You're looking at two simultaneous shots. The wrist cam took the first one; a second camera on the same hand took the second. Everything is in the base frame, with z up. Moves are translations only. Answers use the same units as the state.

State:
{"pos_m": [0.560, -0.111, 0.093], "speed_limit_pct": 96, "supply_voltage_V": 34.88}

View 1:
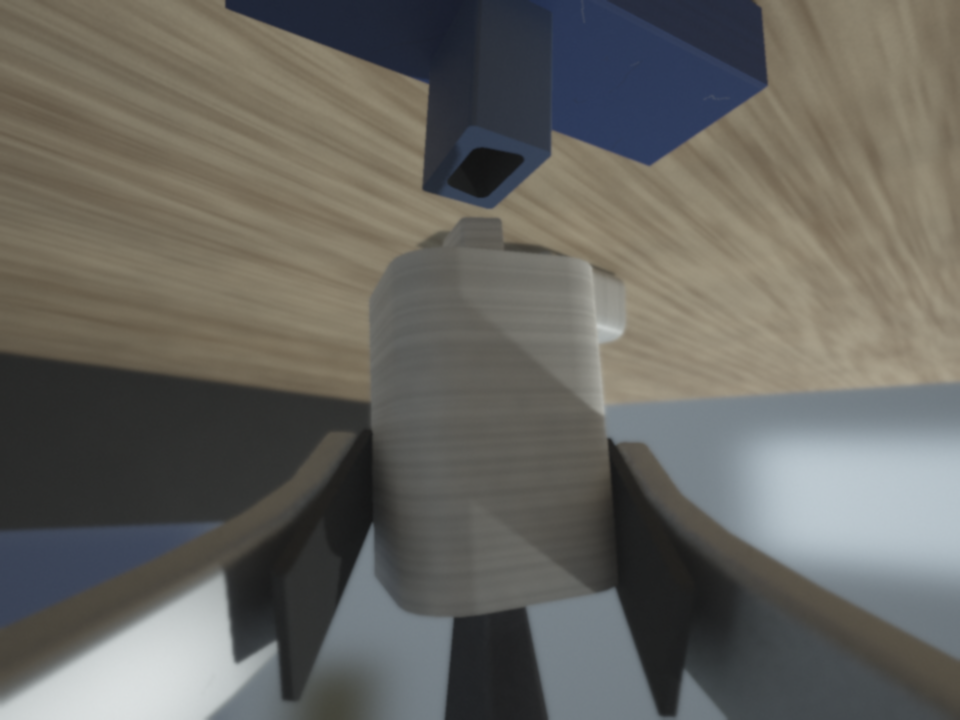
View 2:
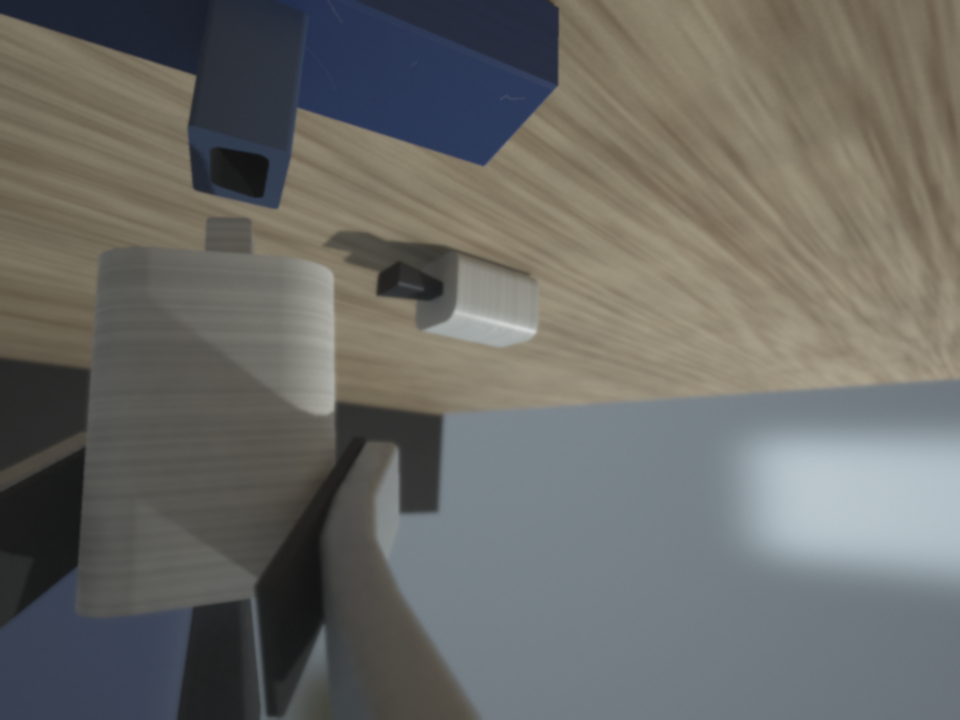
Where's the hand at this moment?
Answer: [0.560, -0.111, 0.093]

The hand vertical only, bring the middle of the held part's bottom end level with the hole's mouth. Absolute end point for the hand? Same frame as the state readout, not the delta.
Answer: [0.560, -0.111, 0.084]
